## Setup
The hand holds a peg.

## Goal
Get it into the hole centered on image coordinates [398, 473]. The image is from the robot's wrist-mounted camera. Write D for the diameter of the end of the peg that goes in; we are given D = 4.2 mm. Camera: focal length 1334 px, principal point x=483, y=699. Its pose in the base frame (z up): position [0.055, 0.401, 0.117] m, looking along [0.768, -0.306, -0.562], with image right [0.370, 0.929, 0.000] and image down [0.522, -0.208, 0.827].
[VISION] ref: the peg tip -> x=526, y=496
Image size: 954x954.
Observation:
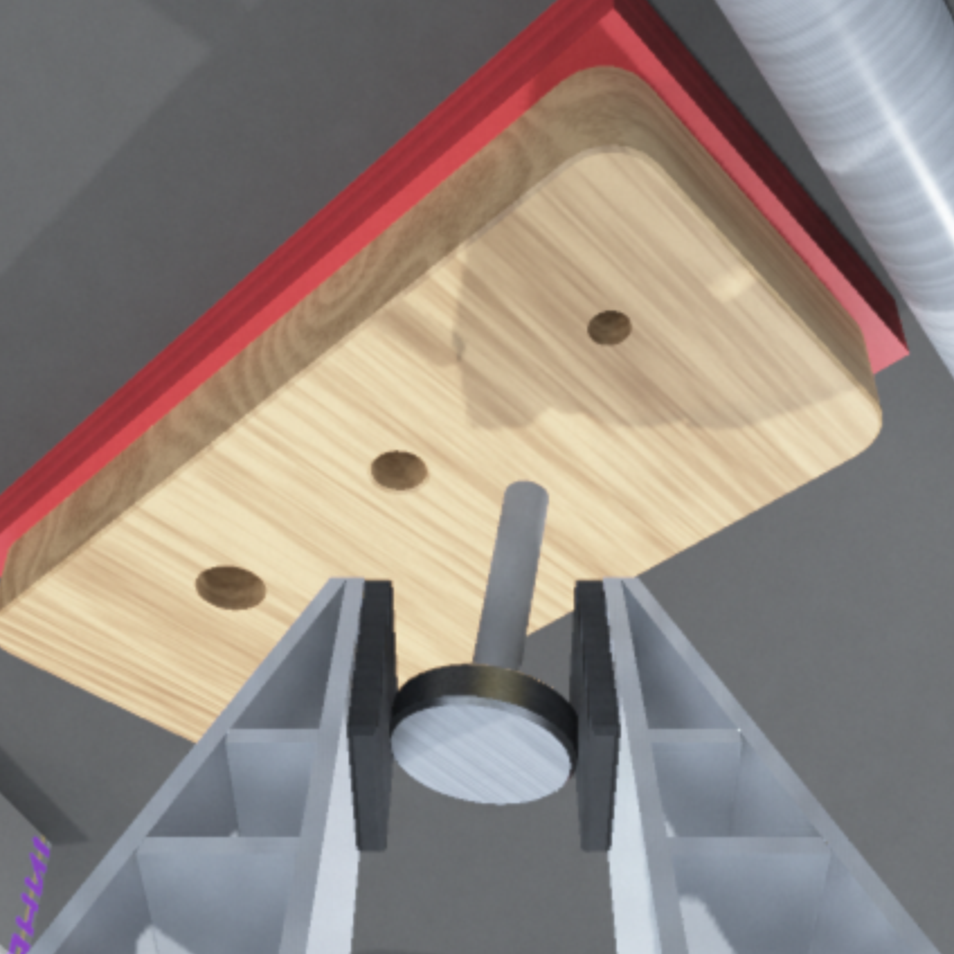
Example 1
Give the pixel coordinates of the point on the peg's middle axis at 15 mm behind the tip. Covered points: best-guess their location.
x=504, y=622
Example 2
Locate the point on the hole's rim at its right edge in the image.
x=427, y=473
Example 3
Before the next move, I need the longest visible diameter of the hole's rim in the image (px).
56
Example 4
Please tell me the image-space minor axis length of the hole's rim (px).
39
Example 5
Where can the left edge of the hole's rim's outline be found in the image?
x=370, y=472
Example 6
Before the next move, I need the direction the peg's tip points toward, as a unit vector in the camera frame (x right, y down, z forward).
[0.15, -0.82, 0.56]
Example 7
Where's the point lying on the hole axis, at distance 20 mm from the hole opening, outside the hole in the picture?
x=391, y=627
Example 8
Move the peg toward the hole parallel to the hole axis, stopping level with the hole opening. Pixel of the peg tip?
x=524, y=411
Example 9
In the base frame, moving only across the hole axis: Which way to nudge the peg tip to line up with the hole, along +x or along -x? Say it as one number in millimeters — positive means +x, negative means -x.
3.2
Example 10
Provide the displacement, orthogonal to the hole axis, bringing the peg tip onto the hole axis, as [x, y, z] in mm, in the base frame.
[3.2, -15.0, 0.0]
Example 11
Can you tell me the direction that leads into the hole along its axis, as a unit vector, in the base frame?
[0.00, 0.00, -1.00]
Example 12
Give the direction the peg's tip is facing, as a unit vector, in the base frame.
[0.06, 0.14, -0.99]
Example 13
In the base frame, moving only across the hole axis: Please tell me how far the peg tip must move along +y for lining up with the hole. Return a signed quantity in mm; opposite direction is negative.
-15.0
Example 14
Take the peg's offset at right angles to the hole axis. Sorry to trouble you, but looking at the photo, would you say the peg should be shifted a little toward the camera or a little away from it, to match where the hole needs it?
away
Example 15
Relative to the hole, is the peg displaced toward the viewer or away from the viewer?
Toward the viewer
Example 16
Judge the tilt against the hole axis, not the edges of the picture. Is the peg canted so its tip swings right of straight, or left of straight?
Right
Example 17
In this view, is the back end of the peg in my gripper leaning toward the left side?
Yes
